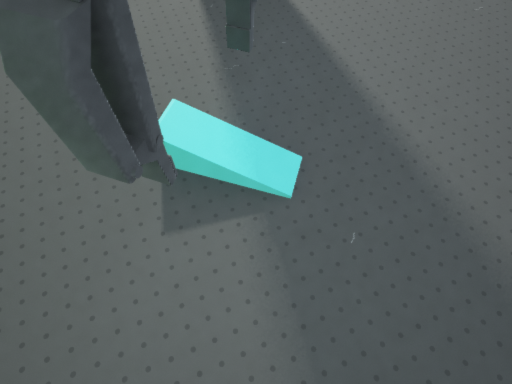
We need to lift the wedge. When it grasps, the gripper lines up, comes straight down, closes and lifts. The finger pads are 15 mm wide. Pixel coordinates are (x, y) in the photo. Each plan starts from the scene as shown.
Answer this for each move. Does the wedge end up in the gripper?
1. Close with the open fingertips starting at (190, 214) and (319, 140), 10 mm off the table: No
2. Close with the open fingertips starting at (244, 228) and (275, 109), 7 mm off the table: Yes
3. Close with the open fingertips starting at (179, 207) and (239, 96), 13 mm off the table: Yes
